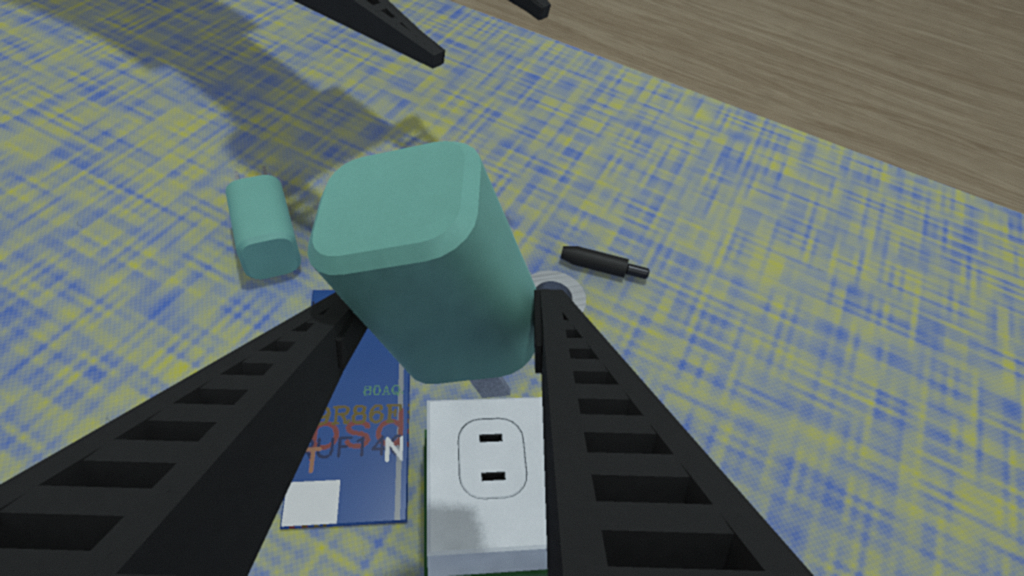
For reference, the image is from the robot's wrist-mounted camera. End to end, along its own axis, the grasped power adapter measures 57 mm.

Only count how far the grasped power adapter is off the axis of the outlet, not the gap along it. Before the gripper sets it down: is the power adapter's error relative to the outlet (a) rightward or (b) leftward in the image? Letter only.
b

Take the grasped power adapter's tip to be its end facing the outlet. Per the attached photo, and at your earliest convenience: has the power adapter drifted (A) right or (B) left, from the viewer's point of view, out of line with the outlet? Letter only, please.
B

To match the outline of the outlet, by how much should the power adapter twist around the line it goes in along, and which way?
Anticlockwise, 6°.

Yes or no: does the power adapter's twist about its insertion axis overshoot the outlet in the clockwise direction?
Yes

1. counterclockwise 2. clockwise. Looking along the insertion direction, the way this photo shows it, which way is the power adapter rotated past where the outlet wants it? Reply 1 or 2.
2

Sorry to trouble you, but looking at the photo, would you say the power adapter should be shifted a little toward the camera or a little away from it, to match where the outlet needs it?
away

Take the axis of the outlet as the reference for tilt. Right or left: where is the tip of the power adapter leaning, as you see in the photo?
right

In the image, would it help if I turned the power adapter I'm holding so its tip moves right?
No

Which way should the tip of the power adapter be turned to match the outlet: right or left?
Left

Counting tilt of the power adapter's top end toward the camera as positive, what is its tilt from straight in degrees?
5°

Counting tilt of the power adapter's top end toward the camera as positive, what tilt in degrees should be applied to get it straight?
-5°
